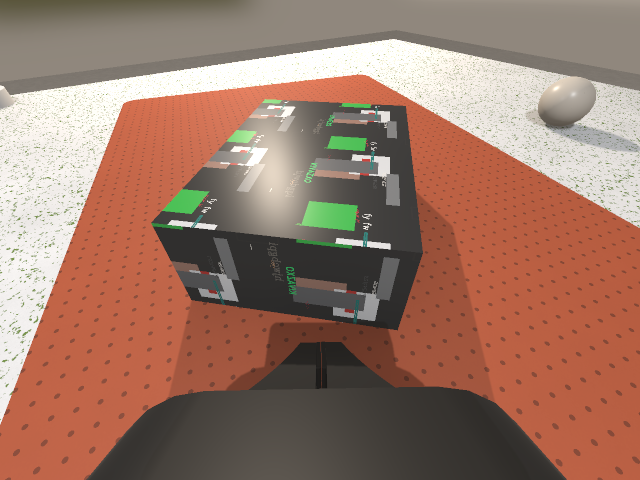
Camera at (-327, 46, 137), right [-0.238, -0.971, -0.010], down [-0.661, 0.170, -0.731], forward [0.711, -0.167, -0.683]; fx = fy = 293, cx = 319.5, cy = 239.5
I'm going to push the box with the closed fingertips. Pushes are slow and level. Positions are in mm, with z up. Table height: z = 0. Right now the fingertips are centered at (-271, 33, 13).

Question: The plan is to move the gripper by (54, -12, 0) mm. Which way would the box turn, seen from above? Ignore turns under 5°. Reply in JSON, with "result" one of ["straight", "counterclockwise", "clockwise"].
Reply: {"result": "straight"}

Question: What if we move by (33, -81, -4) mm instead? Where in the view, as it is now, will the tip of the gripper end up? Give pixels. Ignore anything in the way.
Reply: (444, 272)
